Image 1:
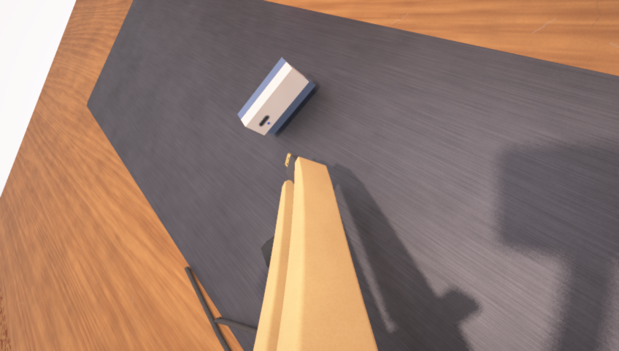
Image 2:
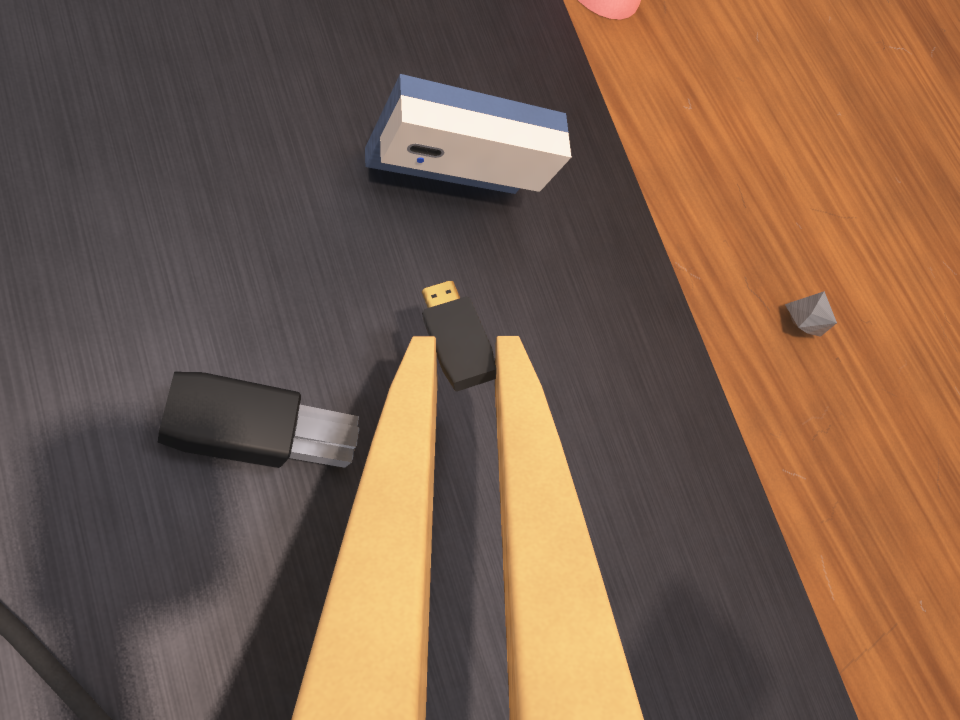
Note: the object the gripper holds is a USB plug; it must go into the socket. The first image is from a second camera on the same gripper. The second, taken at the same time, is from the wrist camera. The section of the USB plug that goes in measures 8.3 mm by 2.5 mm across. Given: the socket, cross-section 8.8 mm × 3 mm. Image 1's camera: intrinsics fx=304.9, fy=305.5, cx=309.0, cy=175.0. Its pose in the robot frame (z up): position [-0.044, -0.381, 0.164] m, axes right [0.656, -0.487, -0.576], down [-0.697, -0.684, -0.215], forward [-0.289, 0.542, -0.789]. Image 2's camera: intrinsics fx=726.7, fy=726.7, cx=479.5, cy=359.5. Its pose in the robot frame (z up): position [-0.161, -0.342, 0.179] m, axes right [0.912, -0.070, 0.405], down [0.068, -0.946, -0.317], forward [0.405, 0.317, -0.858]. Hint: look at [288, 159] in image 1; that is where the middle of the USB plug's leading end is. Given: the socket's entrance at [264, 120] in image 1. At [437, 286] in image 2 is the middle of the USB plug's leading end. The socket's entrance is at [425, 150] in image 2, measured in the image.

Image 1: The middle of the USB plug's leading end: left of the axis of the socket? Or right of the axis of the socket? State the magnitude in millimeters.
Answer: left, 1 mm
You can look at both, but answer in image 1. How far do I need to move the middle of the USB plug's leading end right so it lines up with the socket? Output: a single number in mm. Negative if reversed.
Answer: 1
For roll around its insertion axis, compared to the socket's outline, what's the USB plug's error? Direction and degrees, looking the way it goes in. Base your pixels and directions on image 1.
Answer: Counterclockwise 23°
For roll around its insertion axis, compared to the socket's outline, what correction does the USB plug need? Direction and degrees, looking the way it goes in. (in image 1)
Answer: Clockwise 23°
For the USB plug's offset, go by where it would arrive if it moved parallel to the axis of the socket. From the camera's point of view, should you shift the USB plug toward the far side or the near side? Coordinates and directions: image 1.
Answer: The far side
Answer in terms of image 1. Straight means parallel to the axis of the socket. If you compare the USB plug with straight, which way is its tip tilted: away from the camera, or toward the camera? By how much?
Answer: Away from the camera, 21 degrees
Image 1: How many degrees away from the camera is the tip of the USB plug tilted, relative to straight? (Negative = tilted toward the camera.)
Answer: 21°
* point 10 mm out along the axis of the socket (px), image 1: [270, 129]
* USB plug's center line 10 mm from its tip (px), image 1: [293, 166]
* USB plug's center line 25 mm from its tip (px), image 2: [470, 368]
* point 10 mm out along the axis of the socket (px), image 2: [427, 183]
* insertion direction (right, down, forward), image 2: [-0.07, -0.95, 0.32]
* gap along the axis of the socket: 41 mm
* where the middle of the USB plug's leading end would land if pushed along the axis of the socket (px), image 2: [429, 143]
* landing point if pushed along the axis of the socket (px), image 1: [260, 119]
